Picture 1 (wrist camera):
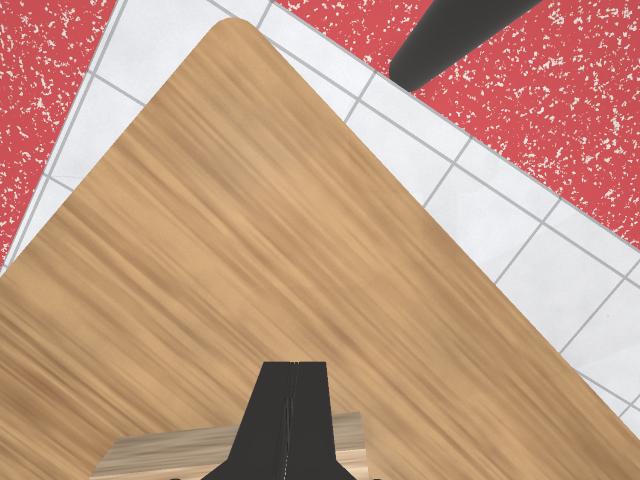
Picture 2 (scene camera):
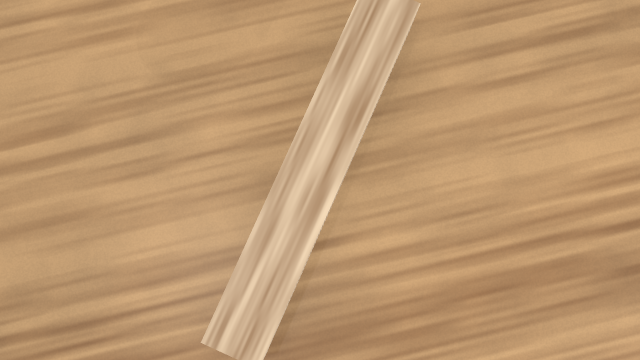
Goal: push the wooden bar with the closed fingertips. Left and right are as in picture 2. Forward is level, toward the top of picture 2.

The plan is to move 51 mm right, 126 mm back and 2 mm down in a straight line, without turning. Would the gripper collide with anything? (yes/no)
no
